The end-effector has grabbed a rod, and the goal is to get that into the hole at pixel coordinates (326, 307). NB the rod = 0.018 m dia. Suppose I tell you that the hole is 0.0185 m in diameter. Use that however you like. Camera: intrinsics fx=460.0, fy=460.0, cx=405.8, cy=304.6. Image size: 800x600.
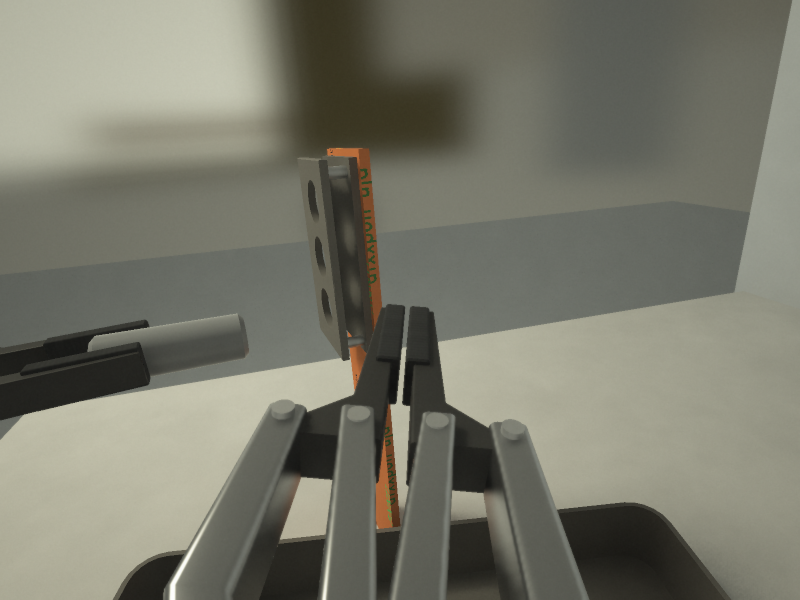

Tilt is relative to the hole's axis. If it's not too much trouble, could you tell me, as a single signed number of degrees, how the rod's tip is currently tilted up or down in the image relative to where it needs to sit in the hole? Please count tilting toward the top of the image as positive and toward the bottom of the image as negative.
-2°
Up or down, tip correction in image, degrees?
Up 2°
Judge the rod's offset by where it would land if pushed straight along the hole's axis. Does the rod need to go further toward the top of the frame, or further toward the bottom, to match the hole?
Further toward the top
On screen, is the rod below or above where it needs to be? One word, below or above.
below
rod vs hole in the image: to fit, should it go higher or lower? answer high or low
high
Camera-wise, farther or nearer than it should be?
Nearer
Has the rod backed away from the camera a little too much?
No
